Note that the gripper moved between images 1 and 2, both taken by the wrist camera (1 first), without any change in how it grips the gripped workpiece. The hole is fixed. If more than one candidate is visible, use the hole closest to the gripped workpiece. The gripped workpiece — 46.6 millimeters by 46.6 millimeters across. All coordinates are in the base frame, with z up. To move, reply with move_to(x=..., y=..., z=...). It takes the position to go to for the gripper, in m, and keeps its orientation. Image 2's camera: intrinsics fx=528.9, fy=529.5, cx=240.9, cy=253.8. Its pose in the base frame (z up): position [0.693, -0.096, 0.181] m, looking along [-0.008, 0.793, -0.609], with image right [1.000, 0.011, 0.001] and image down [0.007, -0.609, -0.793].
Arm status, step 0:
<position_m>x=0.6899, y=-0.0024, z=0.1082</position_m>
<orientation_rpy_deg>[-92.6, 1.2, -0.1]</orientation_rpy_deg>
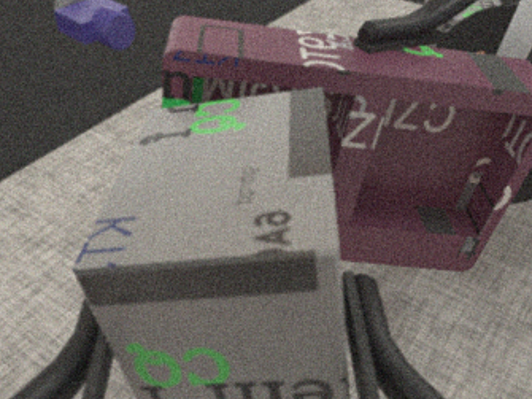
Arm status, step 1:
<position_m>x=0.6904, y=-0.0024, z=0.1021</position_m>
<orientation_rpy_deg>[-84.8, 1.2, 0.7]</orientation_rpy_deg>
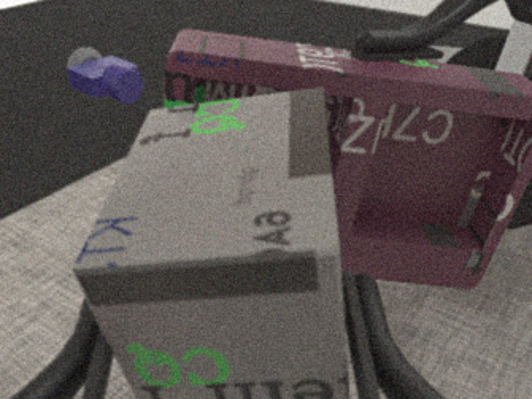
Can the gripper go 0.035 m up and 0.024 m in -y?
move_to(x=0.6904, y=-0.0264, z=0.1371)
